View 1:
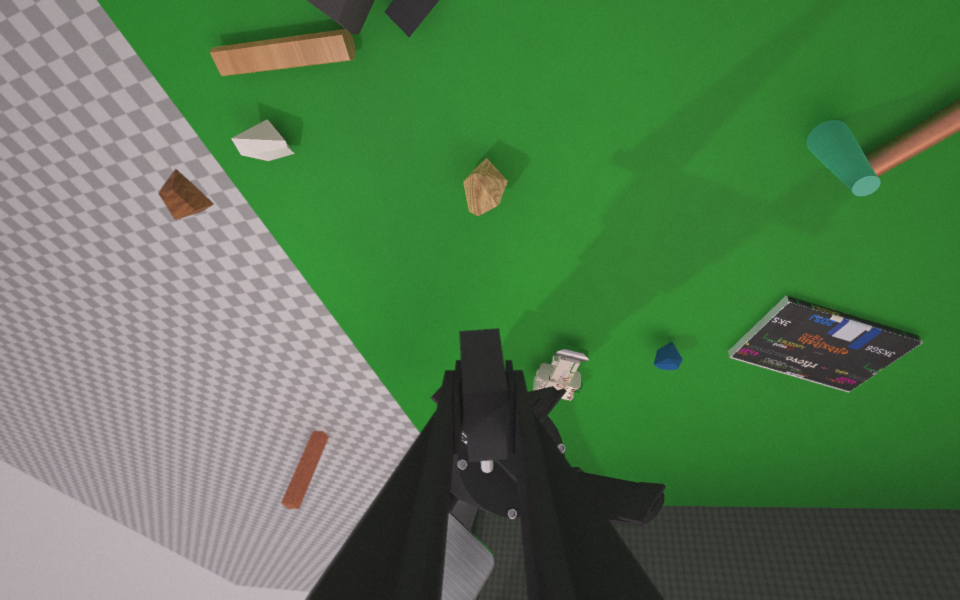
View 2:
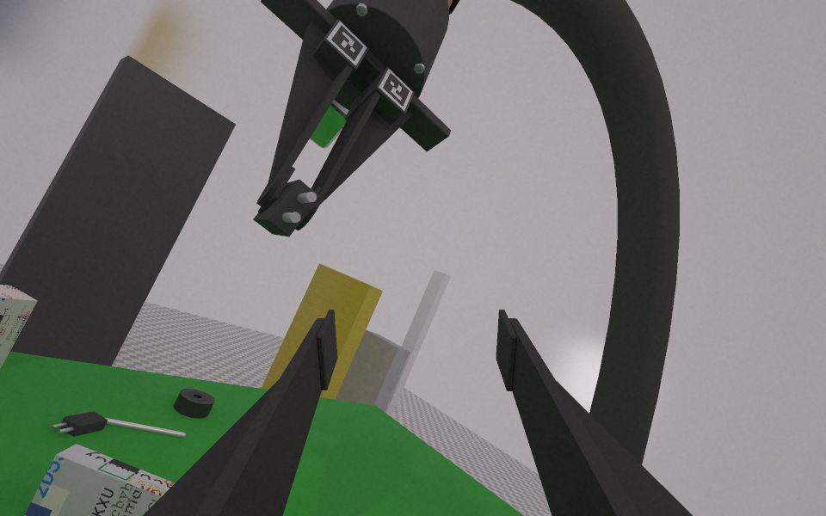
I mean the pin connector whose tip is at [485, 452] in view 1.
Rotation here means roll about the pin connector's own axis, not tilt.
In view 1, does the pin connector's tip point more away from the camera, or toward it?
away

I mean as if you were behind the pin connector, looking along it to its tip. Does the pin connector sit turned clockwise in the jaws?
no

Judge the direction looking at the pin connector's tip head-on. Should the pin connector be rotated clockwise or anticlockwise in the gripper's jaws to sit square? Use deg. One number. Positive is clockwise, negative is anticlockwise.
-4

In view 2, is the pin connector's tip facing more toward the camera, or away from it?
toward
